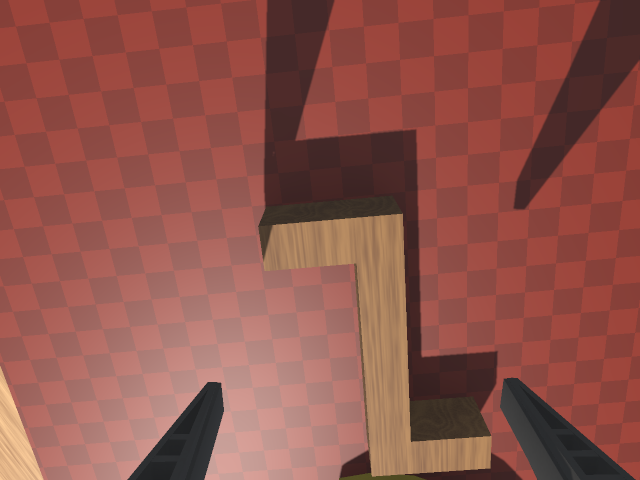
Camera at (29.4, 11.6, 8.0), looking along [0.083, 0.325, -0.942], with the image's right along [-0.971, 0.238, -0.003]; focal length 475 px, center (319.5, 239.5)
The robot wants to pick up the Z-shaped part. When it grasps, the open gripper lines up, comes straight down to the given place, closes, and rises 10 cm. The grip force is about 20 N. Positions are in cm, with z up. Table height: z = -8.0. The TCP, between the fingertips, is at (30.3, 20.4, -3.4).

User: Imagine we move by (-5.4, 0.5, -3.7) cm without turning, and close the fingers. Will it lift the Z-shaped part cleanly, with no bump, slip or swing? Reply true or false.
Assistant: false

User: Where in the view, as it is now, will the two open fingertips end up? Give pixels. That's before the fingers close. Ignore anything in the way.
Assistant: (391, 310) and (618, 307)

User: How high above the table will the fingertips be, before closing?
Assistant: 0.9 cm

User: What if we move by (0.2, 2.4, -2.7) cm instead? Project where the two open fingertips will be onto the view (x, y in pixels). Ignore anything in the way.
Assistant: (252, 402) and (476, 399)

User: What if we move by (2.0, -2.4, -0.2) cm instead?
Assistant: (130, 335) and (417, 331)
